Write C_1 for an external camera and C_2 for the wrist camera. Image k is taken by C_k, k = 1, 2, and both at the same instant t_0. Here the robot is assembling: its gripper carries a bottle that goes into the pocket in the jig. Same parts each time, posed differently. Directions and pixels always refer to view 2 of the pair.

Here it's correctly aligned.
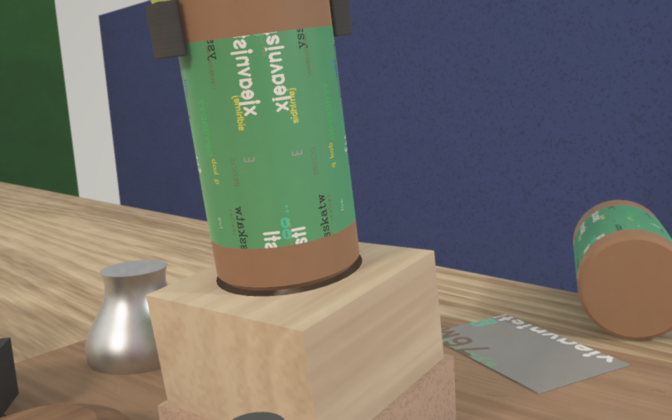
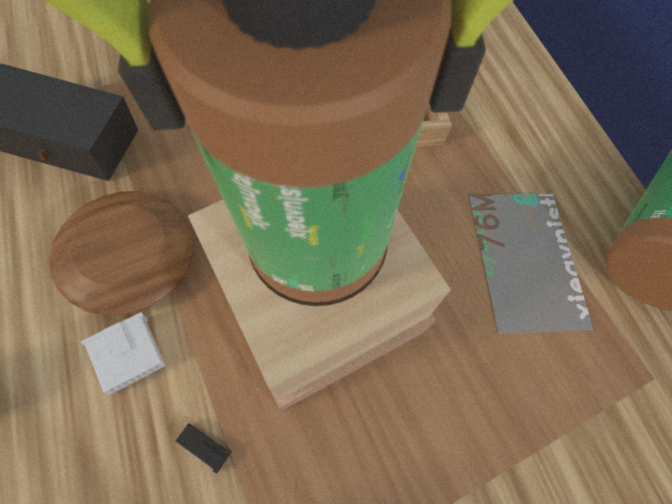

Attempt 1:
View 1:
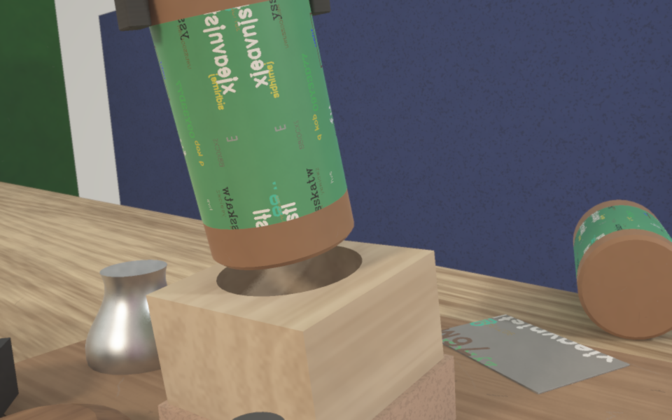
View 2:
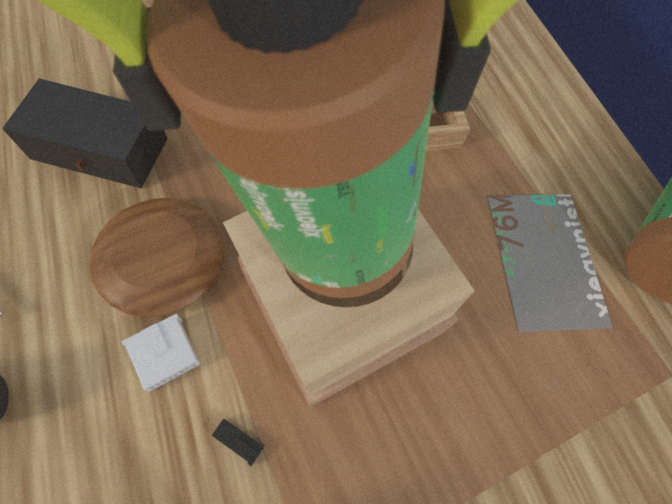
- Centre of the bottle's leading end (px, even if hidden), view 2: (344, 232)
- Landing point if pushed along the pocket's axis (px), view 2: (344, 243)
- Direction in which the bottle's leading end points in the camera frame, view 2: [0.11, 0.36, 0.93]

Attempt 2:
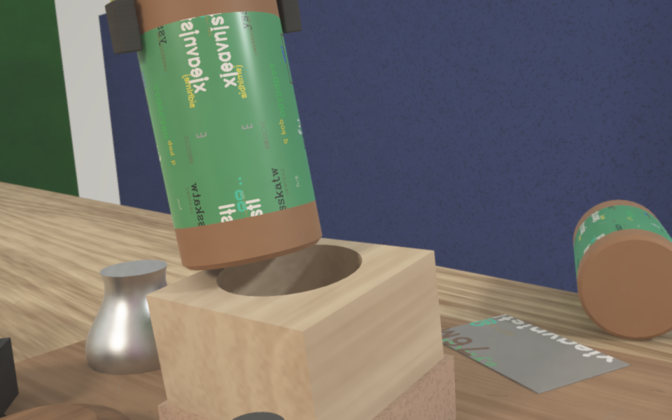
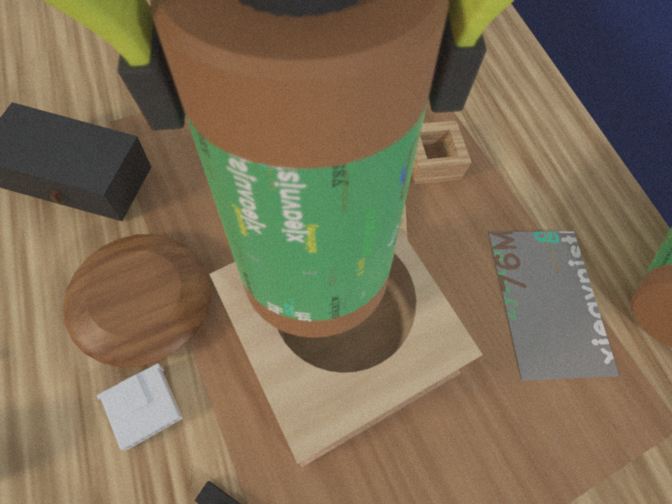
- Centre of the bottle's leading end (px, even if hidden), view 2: (315, 272)
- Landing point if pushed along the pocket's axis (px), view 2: (316, 277)
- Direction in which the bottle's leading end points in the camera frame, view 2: [-0.01, 0.54, 0.84]

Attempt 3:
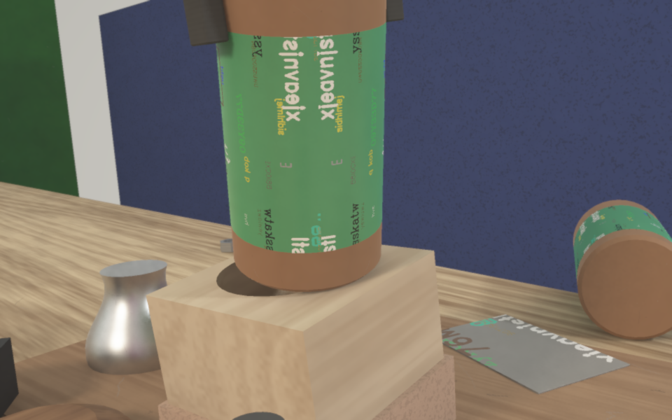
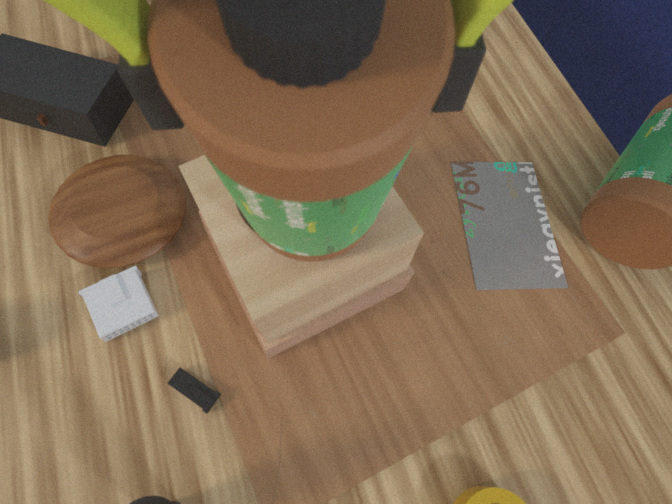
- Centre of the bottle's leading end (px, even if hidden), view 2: (311, 196)
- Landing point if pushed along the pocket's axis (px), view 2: (312, 202)
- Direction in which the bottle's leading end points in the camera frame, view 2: [-0.04, 0.17, 0.98]

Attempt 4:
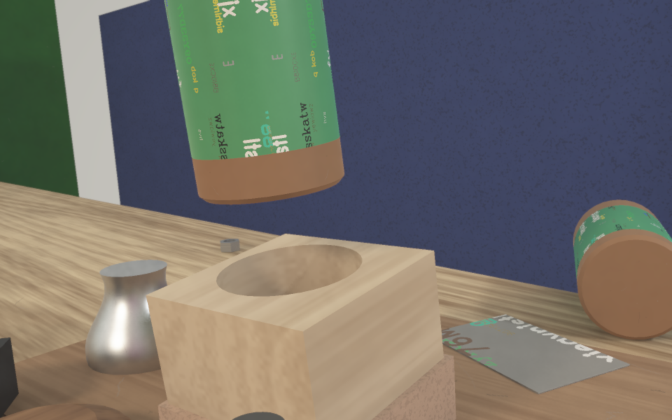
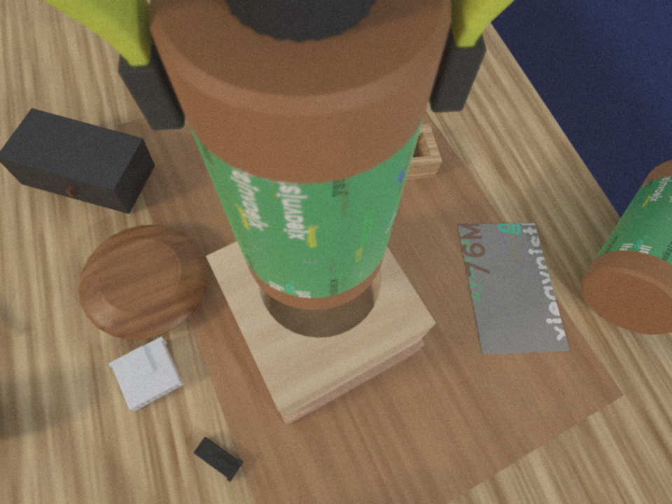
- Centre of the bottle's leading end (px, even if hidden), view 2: (315, 244)
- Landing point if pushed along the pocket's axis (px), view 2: (317, 271)
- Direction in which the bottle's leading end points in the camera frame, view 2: [-0.02, 0.41, 0.91]

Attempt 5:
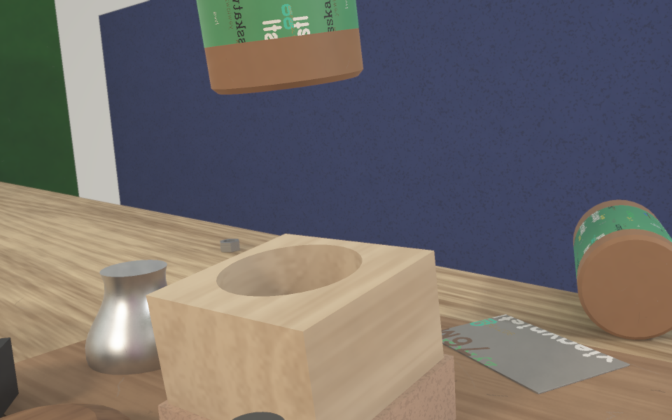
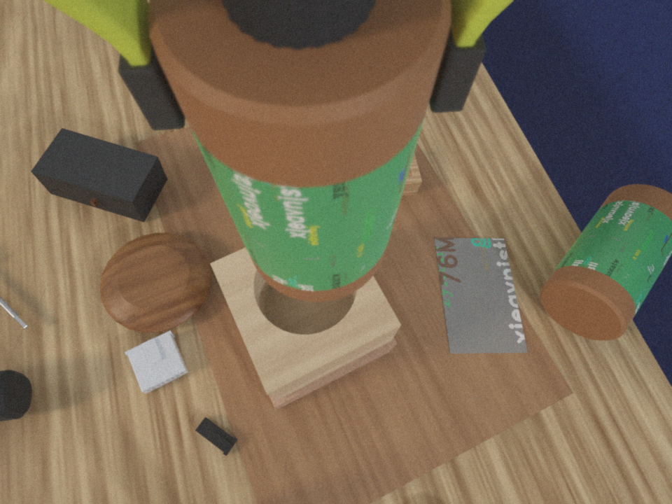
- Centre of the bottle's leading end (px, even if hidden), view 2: (317, 236)
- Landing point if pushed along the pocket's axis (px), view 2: (321, 288)
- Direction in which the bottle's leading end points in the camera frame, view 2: [-0.01, 0.37, 0.93]
